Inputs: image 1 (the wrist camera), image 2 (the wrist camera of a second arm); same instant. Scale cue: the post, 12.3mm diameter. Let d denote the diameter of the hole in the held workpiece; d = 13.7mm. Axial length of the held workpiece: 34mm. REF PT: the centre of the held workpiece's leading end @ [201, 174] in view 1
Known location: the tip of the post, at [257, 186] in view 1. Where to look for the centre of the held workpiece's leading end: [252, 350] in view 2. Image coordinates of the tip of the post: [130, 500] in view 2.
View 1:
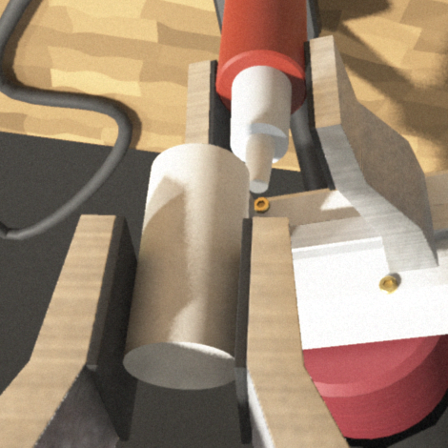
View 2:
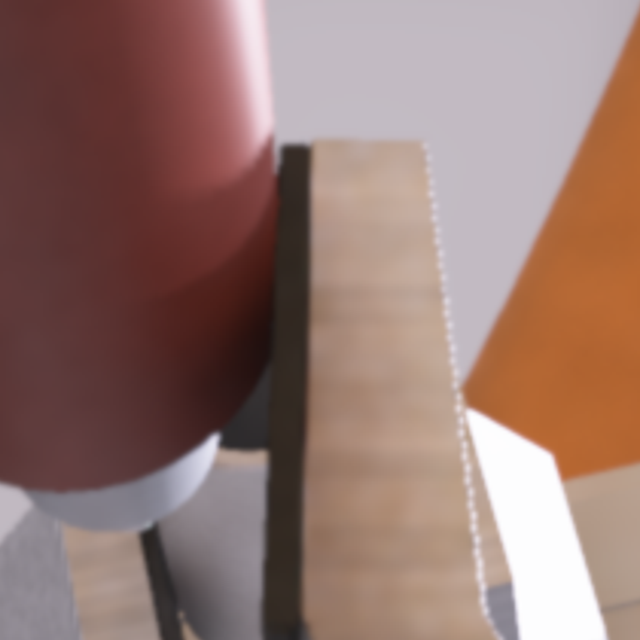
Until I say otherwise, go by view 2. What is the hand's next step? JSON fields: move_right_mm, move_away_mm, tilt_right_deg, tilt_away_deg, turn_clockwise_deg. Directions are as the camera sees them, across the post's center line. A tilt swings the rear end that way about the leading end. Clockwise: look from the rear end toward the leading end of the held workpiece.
{"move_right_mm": -8.5, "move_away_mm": -10.7, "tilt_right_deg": 0, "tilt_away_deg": 5, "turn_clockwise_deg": 0}

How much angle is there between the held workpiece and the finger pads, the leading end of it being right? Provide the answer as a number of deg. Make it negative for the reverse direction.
0.0
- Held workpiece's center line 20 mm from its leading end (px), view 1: [190, 280]
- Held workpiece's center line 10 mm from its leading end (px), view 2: [262, 424]
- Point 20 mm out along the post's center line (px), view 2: [159, 607]
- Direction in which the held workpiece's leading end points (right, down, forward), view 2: [-0.03, -0.55, -0.83]
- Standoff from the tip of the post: 7.2 mm
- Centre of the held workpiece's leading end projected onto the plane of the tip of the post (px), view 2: [246, 301]
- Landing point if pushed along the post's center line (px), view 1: [204, 143]
